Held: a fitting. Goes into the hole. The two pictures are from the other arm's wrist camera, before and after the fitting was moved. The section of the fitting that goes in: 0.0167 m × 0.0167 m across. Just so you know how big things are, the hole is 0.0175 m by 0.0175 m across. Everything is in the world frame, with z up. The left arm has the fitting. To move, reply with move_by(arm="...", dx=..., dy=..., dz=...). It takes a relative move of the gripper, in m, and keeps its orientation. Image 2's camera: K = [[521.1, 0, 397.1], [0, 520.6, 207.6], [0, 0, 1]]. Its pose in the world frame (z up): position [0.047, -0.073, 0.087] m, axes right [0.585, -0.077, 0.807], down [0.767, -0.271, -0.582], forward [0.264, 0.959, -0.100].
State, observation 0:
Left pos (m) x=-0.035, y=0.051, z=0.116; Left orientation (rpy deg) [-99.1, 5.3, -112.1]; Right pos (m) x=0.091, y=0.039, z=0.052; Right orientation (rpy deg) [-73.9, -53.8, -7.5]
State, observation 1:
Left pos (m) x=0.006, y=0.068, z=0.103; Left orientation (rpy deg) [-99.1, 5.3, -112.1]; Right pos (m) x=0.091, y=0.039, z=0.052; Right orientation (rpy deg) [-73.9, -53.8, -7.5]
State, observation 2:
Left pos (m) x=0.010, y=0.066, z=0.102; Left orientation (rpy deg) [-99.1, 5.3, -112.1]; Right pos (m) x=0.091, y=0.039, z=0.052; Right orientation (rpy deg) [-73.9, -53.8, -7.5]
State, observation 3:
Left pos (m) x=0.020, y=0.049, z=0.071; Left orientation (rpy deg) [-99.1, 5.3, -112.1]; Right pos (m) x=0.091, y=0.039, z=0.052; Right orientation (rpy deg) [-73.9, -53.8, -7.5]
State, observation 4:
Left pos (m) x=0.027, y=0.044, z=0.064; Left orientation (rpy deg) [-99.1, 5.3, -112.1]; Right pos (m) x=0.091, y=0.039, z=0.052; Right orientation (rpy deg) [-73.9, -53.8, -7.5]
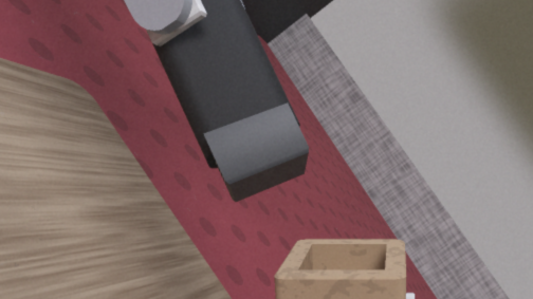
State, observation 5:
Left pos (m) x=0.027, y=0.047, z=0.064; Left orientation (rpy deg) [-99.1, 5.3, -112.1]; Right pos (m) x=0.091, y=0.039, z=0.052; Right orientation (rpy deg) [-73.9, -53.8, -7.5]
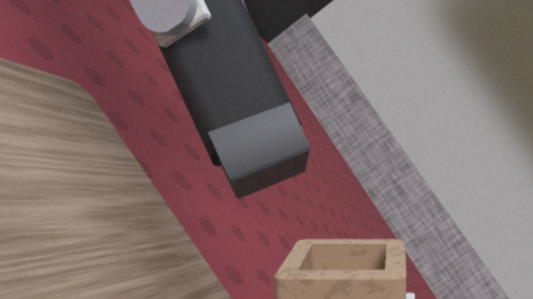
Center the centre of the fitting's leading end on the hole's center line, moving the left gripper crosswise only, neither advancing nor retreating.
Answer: move_by(arm="left", dx=0.009, dy=-0.001, dz=0.012)
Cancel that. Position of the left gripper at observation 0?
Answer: x=-0.035, y=0.051, z=0.116
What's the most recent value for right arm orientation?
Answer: [-73.9, -53.8, -7.5]
